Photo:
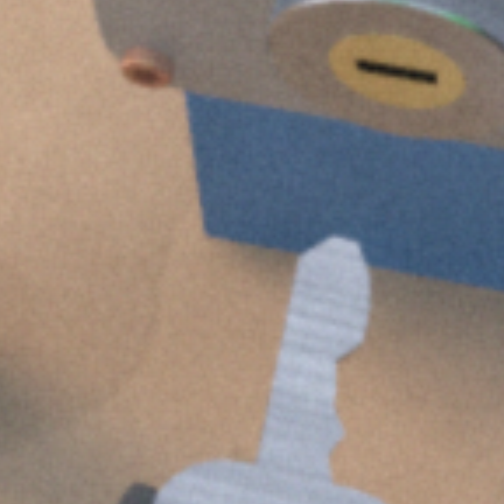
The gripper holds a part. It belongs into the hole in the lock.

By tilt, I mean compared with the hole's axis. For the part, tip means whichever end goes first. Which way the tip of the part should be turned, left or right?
It should be turned to the right.
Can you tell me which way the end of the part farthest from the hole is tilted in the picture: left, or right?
Right
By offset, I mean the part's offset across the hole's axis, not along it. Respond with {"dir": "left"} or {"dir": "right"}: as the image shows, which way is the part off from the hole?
{"dir": "left"}
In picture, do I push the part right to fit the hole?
Yes
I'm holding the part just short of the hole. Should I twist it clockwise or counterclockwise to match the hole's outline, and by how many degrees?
Counterclockwise, 14 degrees.
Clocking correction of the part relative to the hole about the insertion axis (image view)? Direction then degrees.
CCW 14 deg
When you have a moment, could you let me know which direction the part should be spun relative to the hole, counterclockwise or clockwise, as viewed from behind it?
Counterclockwise
